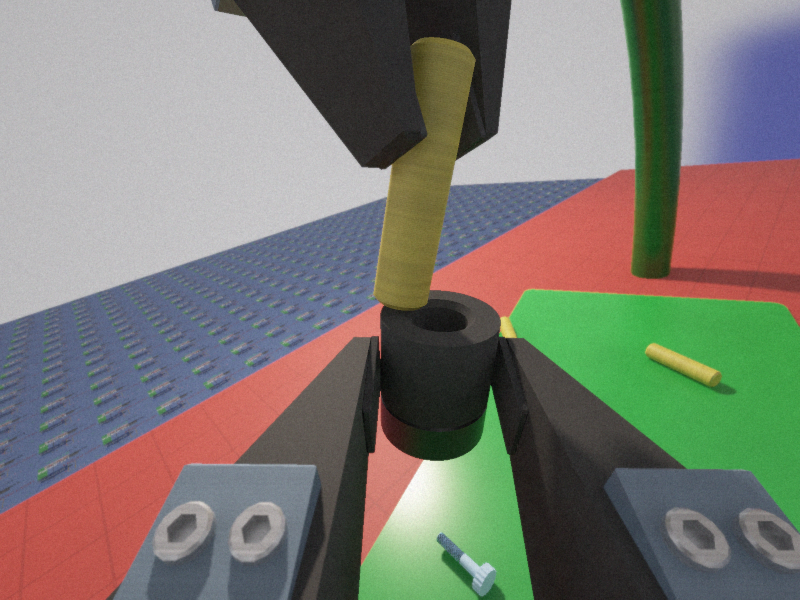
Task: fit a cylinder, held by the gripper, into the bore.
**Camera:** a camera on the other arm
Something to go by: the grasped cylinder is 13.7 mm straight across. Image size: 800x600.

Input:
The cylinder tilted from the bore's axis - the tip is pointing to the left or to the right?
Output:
left

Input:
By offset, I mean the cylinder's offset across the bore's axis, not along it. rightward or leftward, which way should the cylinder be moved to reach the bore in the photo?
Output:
rightward

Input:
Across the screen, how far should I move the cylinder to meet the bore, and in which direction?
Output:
10.1 mm to the right

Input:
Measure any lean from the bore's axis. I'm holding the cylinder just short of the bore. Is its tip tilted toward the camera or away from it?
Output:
Toward the camera.

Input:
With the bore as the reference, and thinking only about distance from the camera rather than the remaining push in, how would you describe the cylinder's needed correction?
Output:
Closer to the camera

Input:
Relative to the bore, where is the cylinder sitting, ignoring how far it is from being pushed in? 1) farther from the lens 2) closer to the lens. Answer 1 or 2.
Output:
1

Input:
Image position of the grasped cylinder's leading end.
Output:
[399, 302]

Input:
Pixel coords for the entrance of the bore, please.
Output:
[439, 314]

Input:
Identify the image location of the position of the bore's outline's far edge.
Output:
[439, 301]

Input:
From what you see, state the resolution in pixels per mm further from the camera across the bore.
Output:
1.9

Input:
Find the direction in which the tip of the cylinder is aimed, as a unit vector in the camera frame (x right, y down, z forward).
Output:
[-0.16, 0.93, 0.34]

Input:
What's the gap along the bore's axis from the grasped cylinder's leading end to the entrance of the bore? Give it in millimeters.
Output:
1.1 mm

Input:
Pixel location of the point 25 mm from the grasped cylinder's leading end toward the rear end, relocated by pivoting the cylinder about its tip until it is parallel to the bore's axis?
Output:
[402, 200]

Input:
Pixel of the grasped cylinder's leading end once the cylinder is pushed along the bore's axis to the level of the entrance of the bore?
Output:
[399, 305]
